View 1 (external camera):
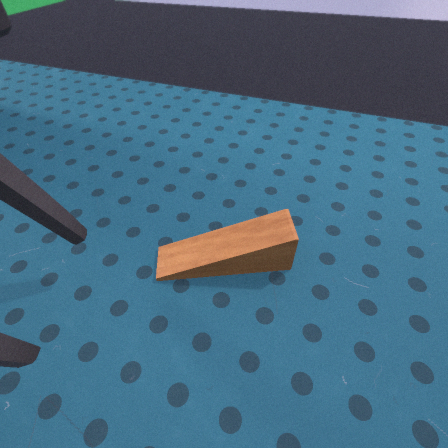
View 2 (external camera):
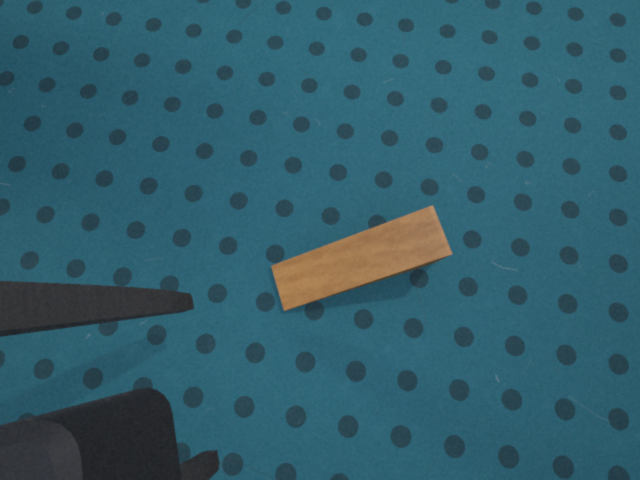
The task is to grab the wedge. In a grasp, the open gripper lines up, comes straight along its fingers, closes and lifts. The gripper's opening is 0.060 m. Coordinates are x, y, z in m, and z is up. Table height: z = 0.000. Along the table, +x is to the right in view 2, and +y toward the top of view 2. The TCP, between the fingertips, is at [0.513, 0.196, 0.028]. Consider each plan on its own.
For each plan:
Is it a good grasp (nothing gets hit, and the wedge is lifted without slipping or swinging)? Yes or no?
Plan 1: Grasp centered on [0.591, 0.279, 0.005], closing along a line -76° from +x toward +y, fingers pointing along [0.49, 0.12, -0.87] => No
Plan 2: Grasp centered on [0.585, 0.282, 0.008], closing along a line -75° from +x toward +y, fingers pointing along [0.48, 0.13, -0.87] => No
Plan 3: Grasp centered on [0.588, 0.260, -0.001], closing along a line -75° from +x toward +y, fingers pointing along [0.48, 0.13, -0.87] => No
